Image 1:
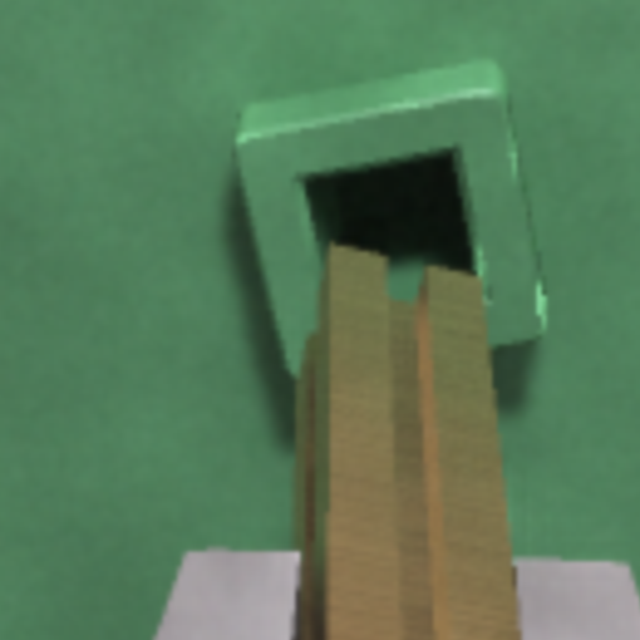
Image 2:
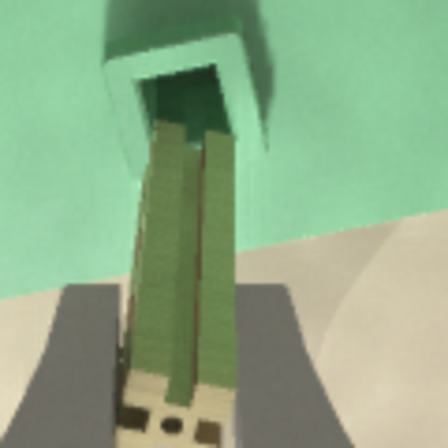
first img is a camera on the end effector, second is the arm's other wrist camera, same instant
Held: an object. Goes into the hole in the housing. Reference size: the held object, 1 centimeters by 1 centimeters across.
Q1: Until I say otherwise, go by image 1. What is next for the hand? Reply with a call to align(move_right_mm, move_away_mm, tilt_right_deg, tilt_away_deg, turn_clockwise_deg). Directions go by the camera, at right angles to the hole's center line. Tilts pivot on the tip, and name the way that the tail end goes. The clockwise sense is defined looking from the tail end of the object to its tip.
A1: align(0.1, 0.3, -2, -1, -25)
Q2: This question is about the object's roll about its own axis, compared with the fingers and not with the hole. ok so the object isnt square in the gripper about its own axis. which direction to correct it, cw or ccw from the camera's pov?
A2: ccw
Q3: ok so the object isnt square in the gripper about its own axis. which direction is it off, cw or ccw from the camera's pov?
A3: cw
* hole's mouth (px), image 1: [392, 241]
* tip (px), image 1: [387, 329]
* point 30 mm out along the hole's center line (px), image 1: [386, 424]
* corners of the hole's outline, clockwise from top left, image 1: [301, 184], [452, 156], [480, 297], [333, 323]
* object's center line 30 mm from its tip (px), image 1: [396, 557]
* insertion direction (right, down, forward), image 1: [0.00, -0.50, 0.87]
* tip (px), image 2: [187, 163]
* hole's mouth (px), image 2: [185, 109]
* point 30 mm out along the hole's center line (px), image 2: [187, 212]
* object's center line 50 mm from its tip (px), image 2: [175, 374]
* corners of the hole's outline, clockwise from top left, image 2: [137, 81], [215, 65], [232, 136], [156, 152]
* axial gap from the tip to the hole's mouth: 16.2 mm
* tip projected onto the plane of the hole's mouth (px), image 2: [186, 111]
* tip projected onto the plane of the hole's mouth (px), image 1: [391, 237]
